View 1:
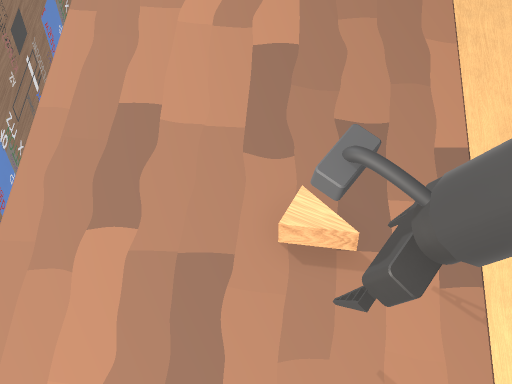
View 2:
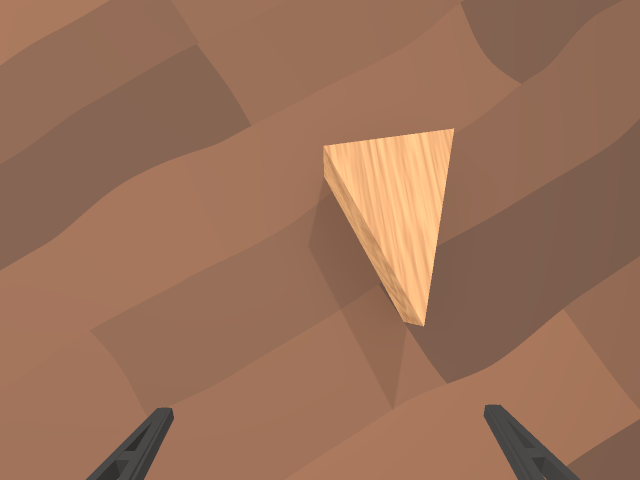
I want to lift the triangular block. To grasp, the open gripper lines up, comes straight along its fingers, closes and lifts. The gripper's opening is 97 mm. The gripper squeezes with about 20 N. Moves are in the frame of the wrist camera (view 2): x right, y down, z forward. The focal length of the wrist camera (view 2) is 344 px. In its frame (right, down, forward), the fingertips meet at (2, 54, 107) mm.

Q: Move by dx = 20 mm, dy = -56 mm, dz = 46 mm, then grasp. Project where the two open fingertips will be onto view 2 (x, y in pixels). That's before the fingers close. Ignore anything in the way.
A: (262, 236) and (479, 233)

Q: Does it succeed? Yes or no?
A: Yes

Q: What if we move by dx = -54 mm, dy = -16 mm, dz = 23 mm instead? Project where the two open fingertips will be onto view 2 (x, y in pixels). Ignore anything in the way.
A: (58, 341) and (312, 338)

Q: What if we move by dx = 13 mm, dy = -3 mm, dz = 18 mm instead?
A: (229, 378) and (494, 376)

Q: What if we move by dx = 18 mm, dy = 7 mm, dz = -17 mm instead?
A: (214, 470) and (584, 468)

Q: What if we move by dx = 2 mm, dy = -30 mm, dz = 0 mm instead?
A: (180, 319) and (491, 315)

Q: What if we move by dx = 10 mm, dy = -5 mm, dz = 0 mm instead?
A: (204, 396) and (515, 393)
